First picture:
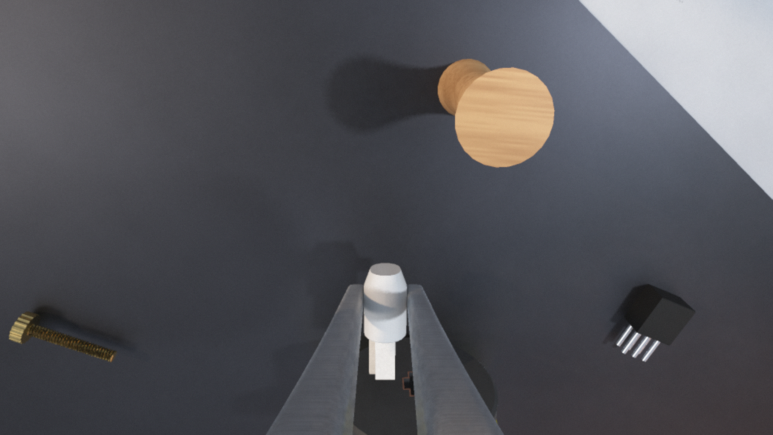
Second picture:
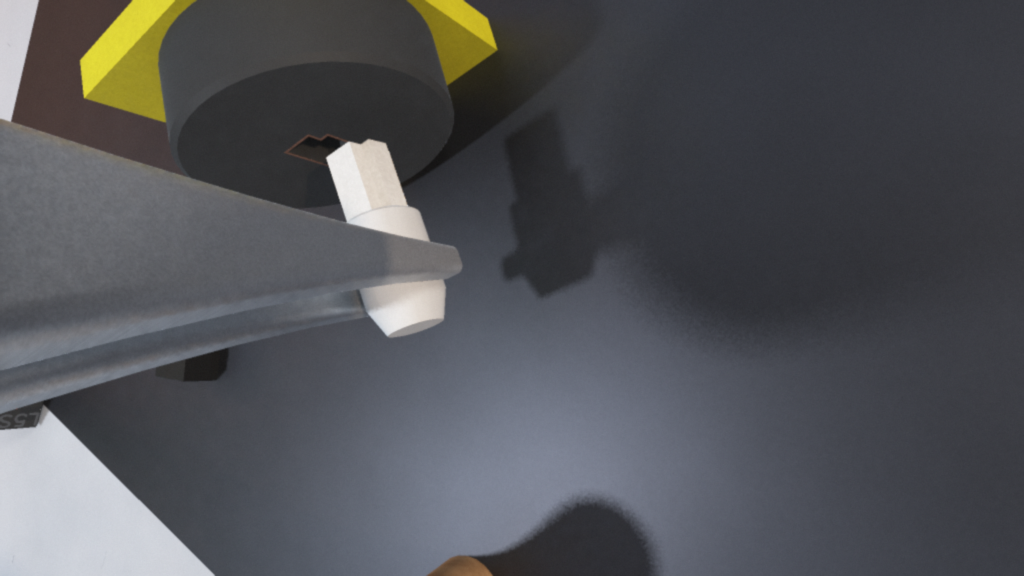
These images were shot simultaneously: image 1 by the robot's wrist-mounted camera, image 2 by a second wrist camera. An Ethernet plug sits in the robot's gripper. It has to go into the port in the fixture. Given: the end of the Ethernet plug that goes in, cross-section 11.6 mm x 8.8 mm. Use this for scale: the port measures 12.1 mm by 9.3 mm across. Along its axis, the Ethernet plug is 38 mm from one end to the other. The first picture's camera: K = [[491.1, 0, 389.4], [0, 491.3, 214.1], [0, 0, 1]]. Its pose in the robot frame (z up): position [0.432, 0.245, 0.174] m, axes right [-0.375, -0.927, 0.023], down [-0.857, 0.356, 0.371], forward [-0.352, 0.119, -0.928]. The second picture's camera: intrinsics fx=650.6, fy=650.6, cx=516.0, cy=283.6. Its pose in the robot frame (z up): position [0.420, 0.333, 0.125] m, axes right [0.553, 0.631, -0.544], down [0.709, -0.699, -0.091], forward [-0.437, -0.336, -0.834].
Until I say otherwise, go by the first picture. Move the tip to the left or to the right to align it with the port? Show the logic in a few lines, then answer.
Tip at (385, 370), port at (419, 383)
Gap along the axis ≈ 8.1 mm
Pushed straight in, it lands at (385, 388)
Its miss has a component of 34.4 px to the left
Scale that way ≈ 2.77 px/mm
Offset = 34.4 / 2.77 = 12.4 mm
=> Right
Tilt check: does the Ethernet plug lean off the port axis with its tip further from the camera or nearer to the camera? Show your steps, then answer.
Tip at (385, 370)
30 mm back along its center line: (385, 291)
If it were straight, that would be at (385, 296)
The difference has a component of 6.1 px further from the camera
At about 1.57 px/mm, that's 6.1 / 1.57 = 3.9 mm
Its tail end leans asin(3.9 / 30) = 7° that way, so its tip points nearer to the camera
=> Nearer
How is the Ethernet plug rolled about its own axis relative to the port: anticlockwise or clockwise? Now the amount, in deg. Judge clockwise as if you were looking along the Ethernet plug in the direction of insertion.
Clockwise, 1°
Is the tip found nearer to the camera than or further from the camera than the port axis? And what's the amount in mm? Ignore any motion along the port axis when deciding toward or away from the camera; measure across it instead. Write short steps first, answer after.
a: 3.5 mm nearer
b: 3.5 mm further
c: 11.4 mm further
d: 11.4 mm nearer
The first picture: tip at (385, 370), port at (419, 383)
The second picture: tip at (358, 153), port at (320, 151)
Let g be the gap along the axis, d the offset away from the first picture's camera, and s the offset to the right in the first picture
s ≈ -12.5 mm
In the first picture it looks 3.6 mm out along the axis: 0.76 g + 0.65 d + 0.03 s = 3.6
In the second picture it looks 7.2 mm across the axis (right is positive): 0.66 d - 0.76 s = 7.2
Solving: g = 8.2 mm, d = -3.5 mm
=> a
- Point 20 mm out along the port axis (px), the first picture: (421, 337)
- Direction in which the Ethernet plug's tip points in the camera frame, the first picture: [0.00, 0.97, 0.25]
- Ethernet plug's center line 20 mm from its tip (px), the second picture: (388, 243)
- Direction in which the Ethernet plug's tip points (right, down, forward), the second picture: [-0.34, -0.93, 0.17]
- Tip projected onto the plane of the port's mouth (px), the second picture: (350, 119)
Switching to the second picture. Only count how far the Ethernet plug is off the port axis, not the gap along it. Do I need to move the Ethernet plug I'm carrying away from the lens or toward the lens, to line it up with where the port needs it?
I need to move it away from the lens.
